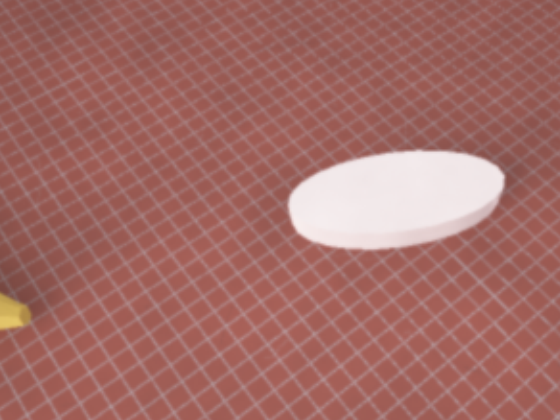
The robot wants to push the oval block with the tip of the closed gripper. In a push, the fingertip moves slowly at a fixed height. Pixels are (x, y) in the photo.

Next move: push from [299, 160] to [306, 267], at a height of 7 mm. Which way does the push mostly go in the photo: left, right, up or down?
down

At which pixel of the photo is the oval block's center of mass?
[397, 199]

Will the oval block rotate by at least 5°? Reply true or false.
true
